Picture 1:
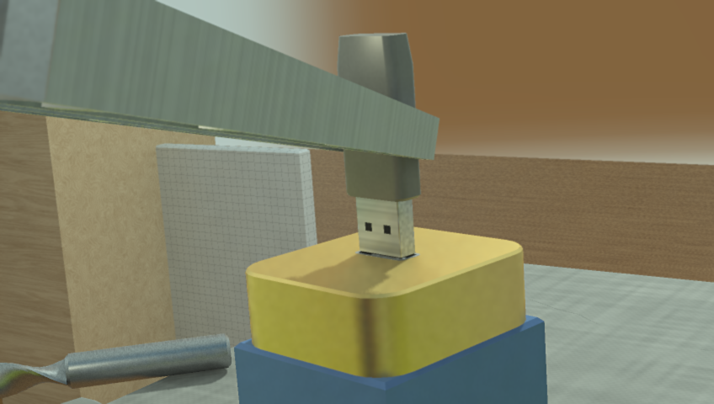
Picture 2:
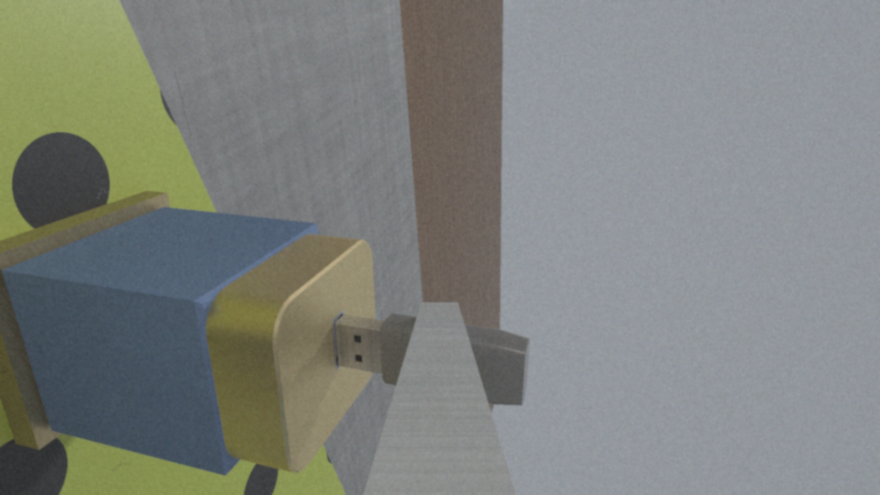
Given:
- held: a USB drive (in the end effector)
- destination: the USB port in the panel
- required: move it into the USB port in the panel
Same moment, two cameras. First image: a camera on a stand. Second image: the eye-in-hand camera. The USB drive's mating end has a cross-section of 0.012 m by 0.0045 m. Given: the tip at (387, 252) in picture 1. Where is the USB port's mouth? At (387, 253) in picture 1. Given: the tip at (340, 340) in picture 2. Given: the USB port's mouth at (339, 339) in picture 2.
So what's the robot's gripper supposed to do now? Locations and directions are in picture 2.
It's lined up and straight, so guide it straight in.
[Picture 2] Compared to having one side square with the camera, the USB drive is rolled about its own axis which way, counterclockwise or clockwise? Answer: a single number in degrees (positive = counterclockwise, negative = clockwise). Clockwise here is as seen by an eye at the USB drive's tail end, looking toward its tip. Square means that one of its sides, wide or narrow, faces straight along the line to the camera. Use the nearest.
34
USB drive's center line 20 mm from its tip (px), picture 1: (380, 157)
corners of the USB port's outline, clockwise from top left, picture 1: (357, 252), (374, 247), (417, 254), (401, 260)
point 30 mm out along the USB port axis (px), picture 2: (460, 360)
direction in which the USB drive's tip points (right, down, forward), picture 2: [-0.96, -0.11, 0.27]
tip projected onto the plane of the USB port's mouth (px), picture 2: (339, 339)
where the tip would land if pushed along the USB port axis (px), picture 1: (387, 253)
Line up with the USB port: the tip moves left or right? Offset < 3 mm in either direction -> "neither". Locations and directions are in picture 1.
neither
